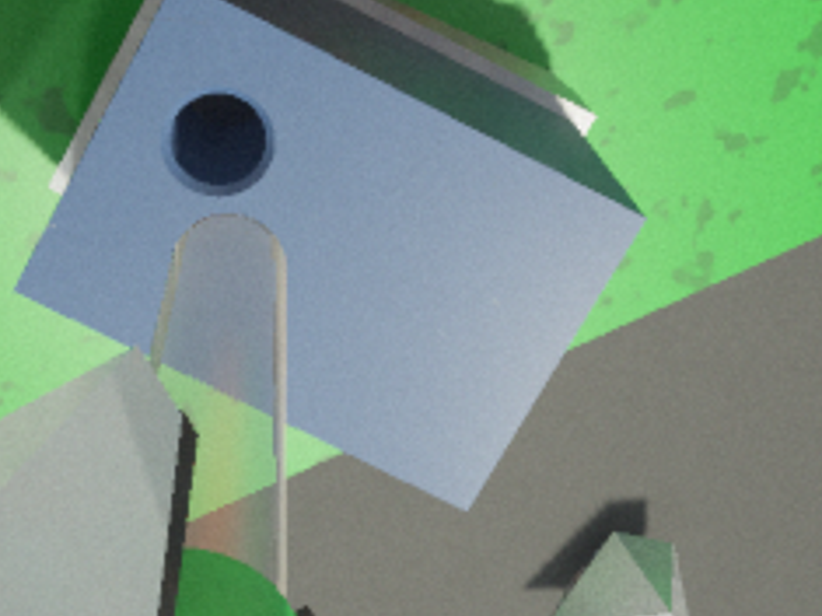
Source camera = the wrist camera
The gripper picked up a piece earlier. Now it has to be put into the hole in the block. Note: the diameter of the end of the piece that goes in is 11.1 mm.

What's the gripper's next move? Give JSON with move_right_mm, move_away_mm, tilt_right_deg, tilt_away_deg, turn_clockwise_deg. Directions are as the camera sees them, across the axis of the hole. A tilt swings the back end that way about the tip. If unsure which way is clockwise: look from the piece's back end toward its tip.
{"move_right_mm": -3.2, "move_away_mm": 0.3, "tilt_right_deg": 0, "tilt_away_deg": 0, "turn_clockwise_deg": 0}

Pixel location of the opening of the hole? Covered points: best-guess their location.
[217, 142]

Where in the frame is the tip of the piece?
[229, 264]

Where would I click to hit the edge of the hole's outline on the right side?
[265, 149]

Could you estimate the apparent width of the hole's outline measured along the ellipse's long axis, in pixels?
97

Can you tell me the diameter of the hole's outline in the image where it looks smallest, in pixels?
93

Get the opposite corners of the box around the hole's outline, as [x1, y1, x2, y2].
[169, 95, 266, 188]

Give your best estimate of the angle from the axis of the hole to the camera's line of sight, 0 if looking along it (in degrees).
18

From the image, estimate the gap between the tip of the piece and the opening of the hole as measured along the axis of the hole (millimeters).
37

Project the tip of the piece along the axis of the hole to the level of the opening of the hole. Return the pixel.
[243, 143]

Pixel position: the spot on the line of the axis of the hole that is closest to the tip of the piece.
[195, 262]
